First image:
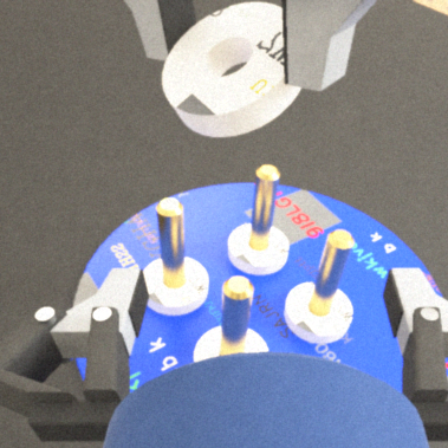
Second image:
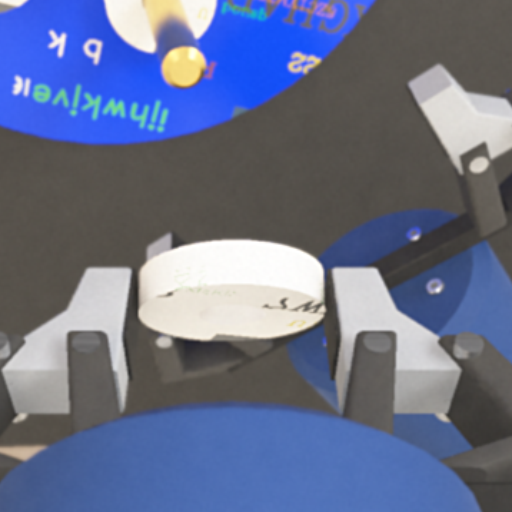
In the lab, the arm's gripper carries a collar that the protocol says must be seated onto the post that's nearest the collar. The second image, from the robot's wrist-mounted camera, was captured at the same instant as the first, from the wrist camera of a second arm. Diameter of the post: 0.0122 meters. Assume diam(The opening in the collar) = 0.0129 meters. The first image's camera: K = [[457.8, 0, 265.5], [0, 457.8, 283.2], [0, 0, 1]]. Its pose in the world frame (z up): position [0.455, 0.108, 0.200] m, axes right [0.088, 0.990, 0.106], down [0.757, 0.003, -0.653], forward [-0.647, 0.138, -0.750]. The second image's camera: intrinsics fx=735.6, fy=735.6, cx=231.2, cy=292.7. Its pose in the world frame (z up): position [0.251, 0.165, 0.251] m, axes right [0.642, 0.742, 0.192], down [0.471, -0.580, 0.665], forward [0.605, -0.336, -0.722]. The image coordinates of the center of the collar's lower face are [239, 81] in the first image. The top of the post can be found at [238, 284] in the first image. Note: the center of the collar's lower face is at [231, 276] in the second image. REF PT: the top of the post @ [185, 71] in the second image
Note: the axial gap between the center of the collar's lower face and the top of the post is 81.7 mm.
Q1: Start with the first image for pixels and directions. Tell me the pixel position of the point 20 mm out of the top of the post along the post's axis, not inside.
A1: [241, 248]
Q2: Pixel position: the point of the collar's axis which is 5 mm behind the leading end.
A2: [232, 65]
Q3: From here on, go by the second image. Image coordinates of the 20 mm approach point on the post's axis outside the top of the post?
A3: [196, 107]
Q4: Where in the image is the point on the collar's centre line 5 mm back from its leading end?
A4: [231, 300]
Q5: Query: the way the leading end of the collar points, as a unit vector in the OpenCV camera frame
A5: [-0.02, -0.94, 0.33]
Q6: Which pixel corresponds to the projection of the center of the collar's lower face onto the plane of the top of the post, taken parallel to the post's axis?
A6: [174, 85]
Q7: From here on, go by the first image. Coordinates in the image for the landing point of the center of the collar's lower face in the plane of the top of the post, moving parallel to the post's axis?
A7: [226, 286]
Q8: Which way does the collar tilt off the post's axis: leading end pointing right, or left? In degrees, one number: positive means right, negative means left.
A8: 23.2
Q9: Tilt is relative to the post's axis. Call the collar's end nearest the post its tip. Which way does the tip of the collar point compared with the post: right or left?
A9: Right
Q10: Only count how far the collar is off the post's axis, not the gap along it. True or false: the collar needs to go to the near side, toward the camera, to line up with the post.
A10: False
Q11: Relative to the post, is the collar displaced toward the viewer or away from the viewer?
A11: Toward the viewer
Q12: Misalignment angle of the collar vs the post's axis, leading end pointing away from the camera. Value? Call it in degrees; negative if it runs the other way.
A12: 18.7
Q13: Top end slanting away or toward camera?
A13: toward
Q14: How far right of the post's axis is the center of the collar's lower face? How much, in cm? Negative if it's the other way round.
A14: -0.5
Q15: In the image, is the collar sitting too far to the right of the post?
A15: No
